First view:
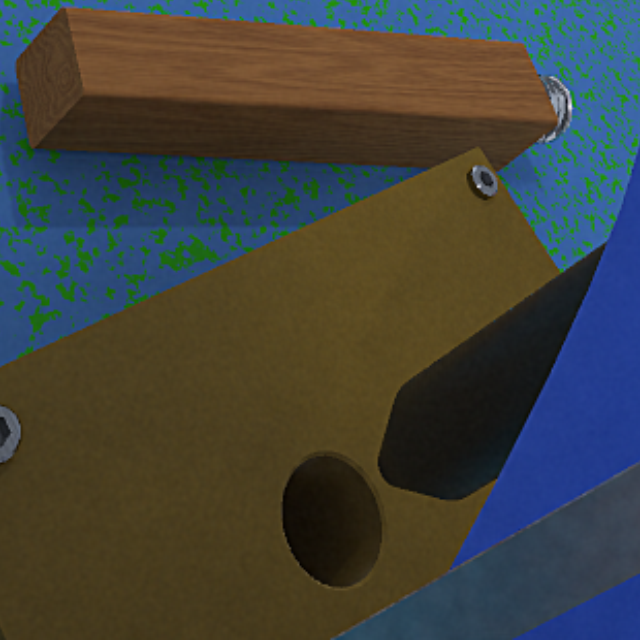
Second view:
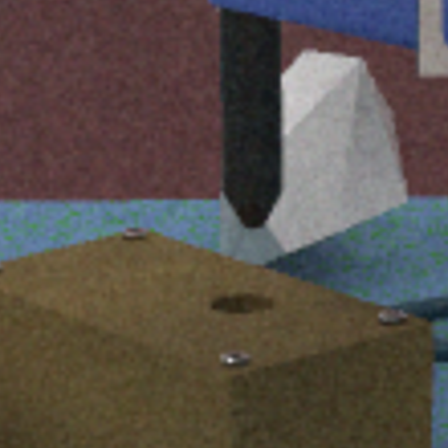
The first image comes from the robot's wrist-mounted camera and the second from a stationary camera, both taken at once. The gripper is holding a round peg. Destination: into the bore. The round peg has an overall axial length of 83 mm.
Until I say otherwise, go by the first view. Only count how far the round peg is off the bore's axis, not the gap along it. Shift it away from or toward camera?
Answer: Away
